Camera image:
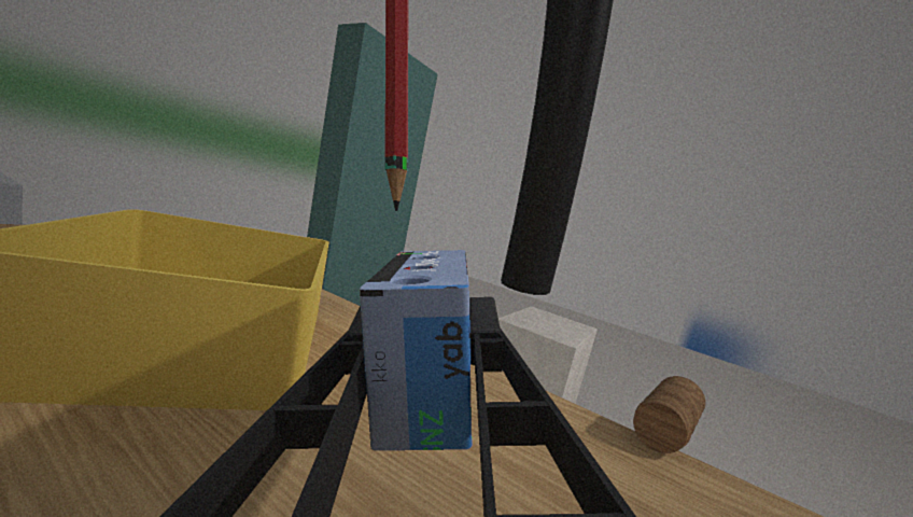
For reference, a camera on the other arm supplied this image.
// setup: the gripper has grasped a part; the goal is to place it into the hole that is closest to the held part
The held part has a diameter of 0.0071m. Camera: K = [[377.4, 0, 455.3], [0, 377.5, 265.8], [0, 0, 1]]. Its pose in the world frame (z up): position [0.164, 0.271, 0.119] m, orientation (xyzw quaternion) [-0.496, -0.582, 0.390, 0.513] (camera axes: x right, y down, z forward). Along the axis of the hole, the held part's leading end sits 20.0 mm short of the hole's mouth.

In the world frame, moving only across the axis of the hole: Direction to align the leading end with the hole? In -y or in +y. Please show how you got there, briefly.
Move right ≈ 3.2 mm, along [-0.12, 0.96, 0.23]
Move away from the camera ≈ -4.8 mm, along [-0.99, -0.12, -0.03]
y: 3.2 × 0.96 + -4.8 × -0.12 = 3.6 mm
Final answer: +y
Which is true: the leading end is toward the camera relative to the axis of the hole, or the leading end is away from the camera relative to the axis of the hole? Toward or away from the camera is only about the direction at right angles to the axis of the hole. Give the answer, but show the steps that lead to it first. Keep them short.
Leading end at x=396, y=211, hole at x=410, y=279
Gap along the axis ≈ 20.0 mm
Pushed straight in, it lands at x=399, y=277
Its miss has a component of 3.2 px away from the camera
Scale that way ≈ 0.68 px/mm
Offset = 3.2 / 0.68 = 4.7 mm
Final answer: Away
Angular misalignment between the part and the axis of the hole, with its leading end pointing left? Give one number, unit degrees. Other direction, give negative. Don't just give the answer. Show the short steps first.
Leading end at x=396, y=211
50 mm back along its center line: x=396, y=37
If it were straight, that would be at x=386, y=26
The difference has a component of 9.5 px right
At about 3.6 px/mm, that's 9.5 / 3.6 = 2.6 mm
Its rear end leans asin(2.6 / 50) = 3° that way, so its leading end points left
Final answer: +3
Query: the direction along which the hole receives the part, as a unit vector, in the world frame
[0.00, 0.23, -0.97]
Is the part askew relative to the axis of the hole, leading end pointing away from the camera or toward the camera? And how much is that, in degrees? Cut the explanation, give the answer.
7° toward
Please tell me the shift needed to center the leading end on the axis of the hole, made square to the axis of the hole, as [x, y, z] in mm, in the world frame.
[4.4, 3.6, 0.9]
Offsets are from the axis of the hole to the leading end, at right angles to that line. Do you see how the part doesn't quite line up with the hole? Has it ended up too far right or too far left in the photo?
It's ended up too far left.
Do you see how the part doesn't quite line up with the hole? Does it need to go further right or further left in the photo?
It needs to go further right.
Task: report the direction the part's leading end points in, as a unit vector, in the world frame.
[0.12, 0.20, -0.97]
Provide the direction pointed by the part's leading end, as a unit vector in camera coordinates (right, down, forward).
[-0.01, 1.00, 0.05]
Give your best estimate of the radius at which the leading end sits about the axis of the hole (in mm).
5.7
